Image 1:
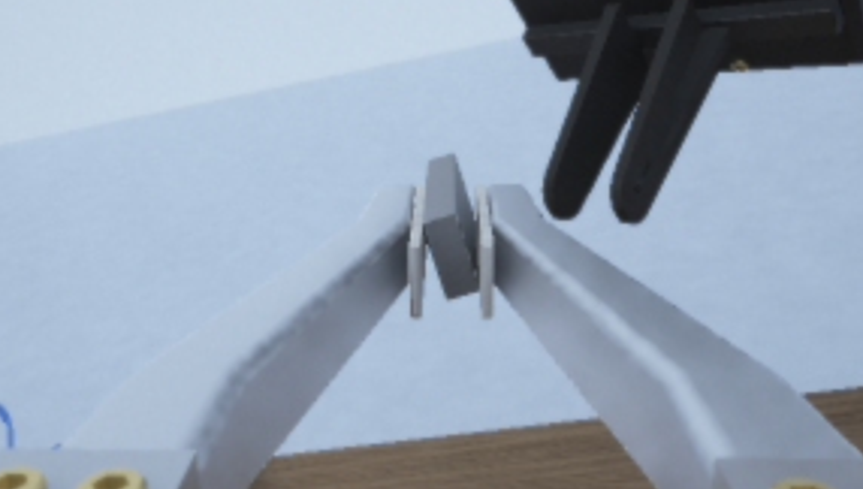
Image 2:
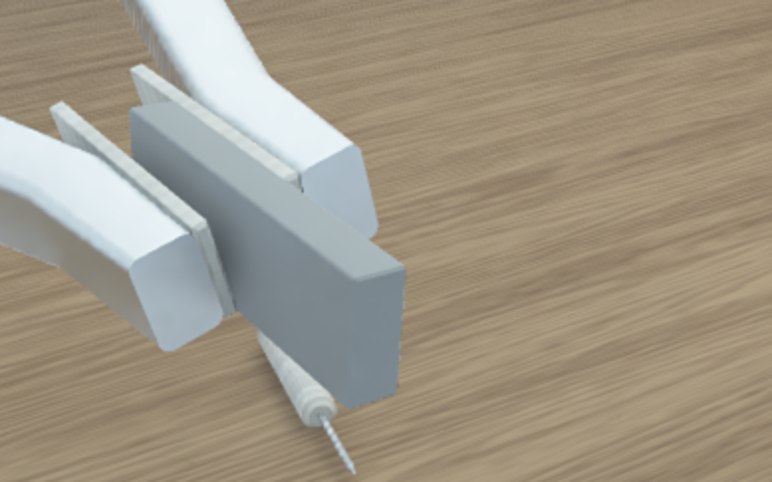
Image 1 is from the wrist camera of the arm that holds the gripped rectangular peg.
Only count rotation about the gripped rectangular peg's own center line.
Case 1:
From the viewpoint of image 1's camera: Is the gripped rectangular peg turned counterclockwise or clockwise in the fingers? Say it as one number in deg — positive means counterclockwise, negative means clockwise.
17
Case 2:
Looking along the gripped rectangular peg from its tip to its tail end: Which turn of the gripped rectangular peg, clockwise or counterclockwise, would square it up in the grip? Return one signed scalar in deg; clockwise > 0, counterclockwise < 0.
-17
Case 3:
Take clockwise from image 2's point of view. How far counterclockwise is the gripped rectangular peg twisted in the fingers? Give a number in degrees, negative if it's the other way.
-17
